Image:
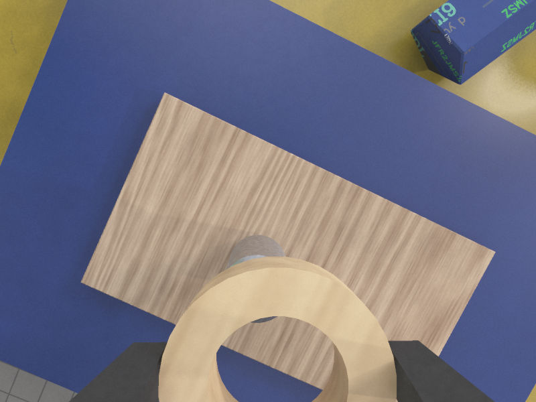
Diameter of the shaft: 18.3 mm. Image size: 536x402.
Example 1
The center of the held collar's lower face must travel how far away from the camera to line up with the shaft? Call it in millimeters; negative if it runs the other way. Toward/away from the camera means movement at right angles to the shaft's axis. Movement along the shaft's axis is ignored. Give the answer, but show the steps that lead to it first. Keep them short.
Leading end at [275, 355], shaft at [256, 291]
Gap along the axis ≈ 5.8 mm
Pushed straight on, it lands at [274, 344]
Its miss has a component of 53.5 px away from the camera
Scale that way ≈ 3.74 px/mm
Offset = 53.5 / 3.74 = 14.3 mm
Answer: -14.3
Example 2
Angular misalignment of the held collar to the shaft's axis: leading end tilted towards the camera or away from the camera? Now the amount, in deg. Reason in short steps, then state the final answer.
If it were straight, the held collar would be seen about 27° from end-on
It's seen about 21° from end-on
Its tail end leans 27 - 21 = 6° towards the camera, so its leading end points away from the camera
Answer: 6° away
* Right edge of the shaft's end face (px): [284, 291]
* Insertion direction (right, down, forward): [-0.02, -0.11, 0.99]
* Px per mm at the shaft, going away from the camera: 3.8
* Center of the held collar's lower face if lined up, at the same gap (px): [256, 299]
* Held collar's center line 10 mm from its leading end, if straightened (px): [276, 377]
